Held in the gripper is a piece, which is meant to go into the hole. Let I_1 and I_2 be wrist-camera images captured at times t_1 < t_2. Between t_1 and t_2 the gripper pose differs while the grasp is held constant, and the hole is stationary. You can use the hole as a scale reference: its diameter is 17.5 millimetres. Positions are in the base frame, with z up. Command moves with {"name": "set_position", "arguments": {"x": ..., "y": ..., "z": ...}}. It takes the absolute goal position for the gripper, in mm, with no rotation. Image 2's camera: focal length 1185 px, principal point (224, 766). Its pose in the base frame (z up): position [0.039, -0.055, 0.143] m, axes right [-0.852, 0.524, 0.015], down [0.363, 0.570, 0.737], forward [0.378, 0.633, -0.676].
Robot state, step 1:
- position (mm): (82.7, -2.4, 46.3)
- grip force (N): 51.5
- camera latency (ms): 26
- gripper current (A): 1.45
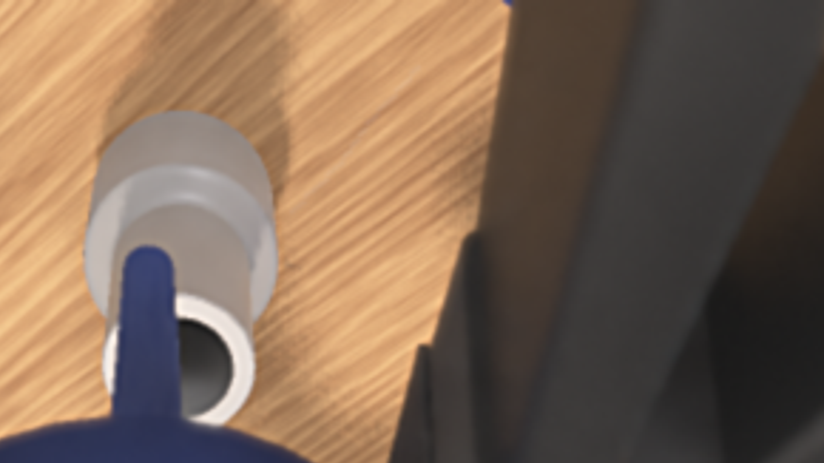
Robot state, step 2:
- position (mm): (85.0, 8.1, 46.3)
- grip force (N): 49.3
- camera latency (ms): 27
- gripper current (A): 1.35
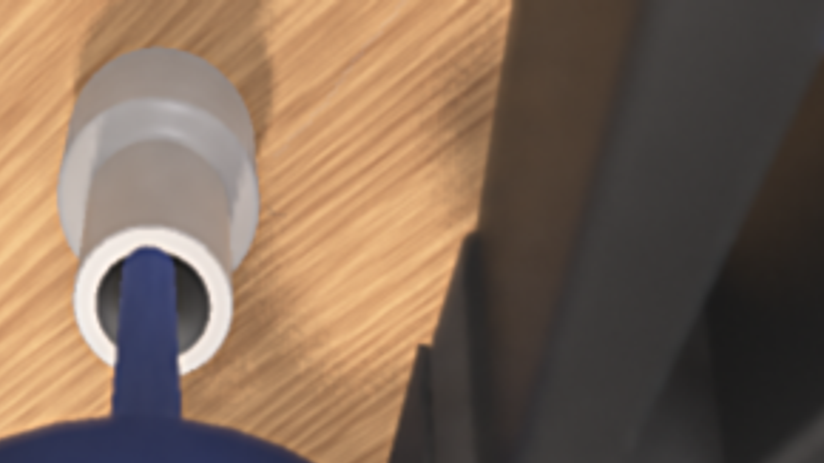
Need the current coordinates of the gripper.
(85.0, 8.1, 46.3)
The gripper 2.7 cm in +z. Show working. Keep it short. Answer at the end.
Now at (85.0, 8.1, 46.3)
Move by (0.0, 0.0, 27.0)
x: 85.0 + 0.0 = 85.0
y: 8.1 + 0.0 = 8.1
z: 46.3 + 27.0 = 73.3
Answer: {"name": "set_position", "arguments": {"x": 85.0, "y": 8.1, "z": 73.3}}
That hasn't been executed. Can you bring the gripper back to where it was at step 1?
{"name": "set_position", "arguments": {"x": 82.7, "y": -2.4, "z": 46.3}}
